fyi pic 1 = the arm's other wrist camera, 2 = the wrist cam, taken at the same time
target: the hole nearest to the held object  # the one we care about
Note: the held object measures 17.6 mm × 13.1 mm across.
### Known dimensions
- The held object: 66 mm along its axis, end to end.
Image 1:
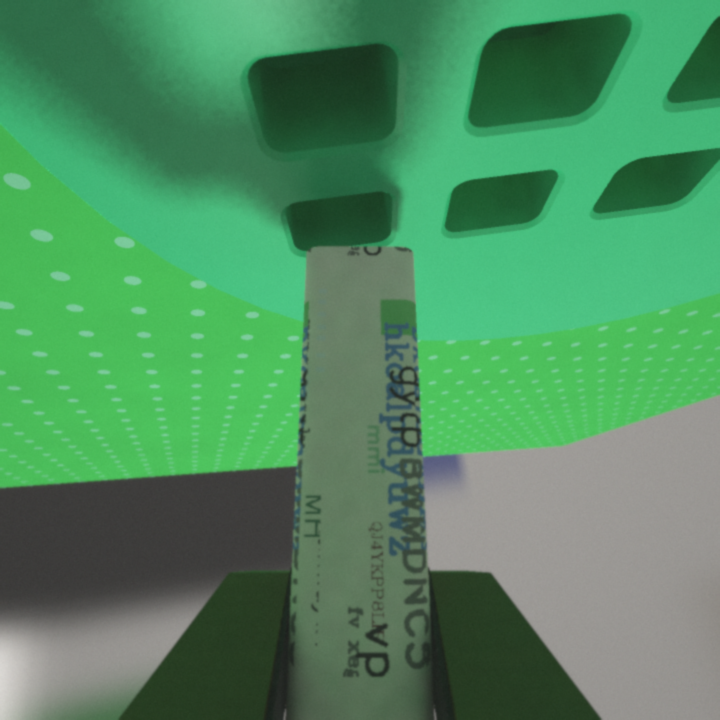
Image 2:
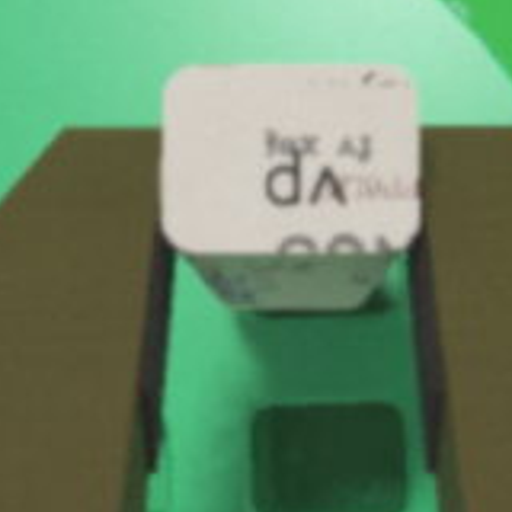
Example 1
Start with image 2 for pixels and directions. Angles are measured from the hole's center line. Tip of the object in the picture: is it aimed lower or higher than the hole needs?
lower
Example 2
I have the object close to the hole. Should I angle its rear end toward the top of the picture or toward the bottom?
Bottom
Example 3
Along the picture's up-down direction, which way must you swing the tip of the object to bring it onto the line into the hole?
Upward
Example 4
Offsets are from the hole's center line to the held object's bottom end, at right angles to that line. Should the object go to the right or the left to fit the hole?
It should go to the right.
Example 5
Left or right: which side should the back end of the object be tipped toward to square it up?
Left
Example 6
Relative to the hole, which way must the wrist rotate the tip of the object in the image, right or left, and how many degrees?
Right, 7 degrees
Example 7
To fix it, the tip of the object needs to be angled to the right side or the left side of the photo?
It needs to be angled to the right side.
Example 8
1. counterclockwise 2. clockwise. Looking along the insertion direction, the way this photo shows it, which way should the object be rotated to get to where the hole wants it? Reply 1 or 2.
1
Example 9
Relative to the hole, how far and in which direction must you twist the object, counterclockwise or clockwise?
Twist it 2° counterclockwise.
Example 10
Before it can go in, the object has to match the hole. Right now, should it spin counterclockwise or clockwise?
counterclockwise
